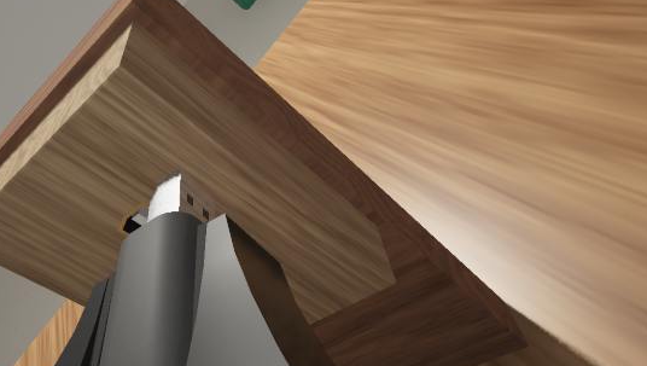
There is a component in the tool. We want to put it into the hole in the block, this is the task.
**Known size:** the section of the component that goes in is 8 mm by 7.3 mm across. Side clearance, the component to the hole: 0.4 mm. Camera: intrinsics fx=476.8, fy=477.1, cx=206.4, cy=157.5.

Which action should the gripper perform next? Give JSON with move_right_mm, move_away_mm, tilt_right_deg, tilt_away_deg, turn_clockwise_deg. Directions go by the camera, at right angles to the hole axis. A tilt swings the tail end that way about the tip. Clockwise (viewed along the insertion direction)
{"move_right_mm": -5.0, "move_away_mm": 19.9, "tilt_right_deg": -1, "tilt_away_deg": 5, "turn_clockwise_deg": -7}
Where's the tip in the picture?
x=180, y=195
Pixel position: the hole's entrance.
x=147, y=227
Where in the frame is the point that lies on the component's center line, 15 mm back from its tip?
x=176, y=267
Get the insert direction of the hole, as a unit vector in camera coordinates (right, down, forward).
[0.01, -0.64, 0.77]
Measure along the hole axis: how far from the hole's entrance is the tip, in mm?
10 mm
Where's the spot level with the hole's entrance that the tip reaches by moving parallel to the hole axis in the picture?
x=183, y=153
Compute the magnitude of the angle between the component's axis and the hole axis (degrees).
5.6°
